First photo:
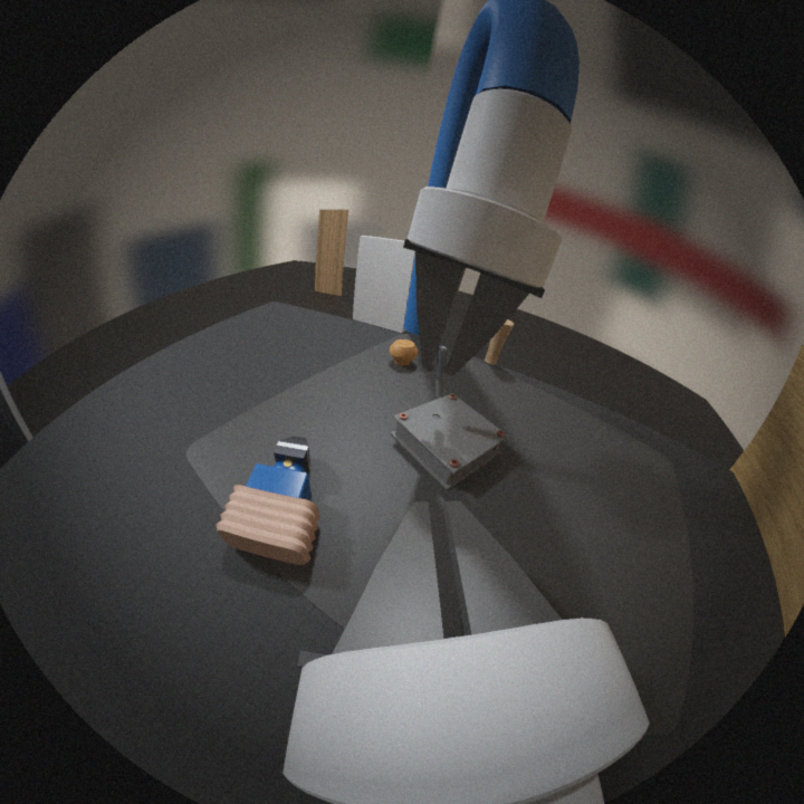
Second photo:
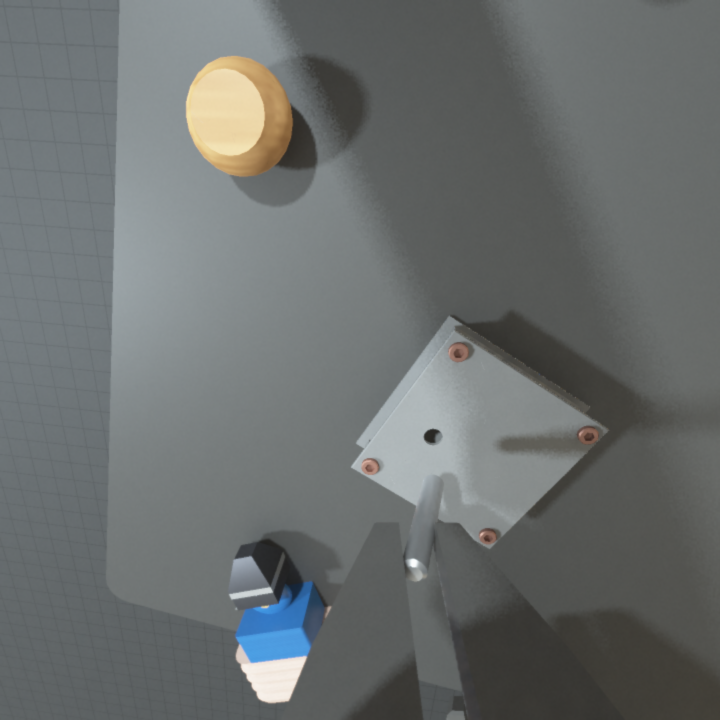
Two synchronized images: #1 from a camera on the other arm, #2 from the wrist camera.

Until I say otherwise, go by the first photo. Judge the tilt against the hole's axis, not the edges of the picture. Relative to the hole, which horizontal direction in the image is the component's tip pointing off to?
Right

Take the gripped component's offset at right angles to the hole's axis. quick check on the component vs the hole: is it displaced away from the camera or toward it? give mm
toward the camera, 3.7 mm

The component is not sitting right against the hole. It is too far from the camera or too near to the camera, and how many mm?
Too near to the camera, by 3.7 mm.

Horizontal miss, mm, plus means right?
-1.1 mm

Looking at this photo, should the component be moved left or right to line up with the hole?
It should be moved right.
